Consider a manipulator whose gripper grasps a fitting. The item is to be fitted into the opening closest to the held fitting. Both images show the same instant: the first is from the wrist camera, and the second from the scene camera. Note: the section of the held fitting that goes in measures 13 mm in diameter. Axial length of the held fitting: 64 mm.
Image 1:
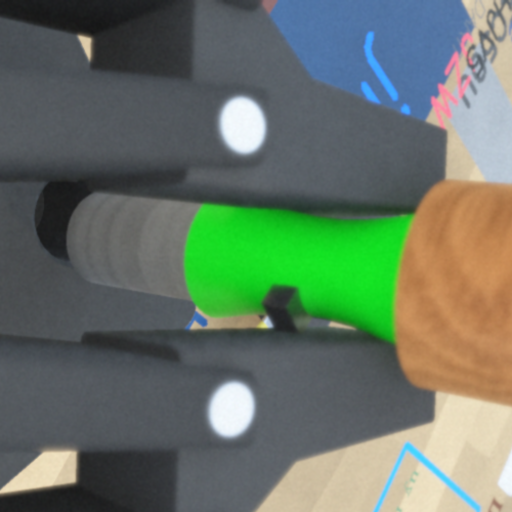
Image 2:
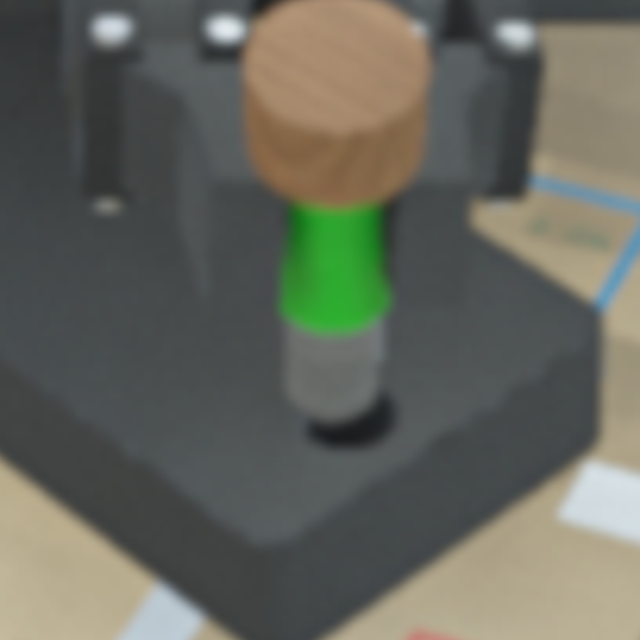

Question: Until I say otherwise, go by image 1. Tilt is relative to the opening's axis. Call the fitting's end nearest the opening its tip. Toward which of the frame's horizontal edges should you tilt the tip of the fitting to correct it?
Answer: Toward the top edge
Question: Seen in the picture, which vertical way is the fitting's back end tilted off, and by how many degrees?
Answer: Up, 3°
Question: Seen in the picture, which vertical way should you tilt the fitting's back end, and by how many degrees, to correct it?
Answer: Down, 3°
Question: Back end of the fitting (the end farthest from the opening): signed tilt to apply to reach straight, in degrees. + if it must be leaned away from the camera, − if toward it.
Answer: -11°
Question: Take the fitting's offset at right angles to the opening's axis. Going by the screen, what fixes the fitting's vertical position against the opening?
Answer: Bring it higher
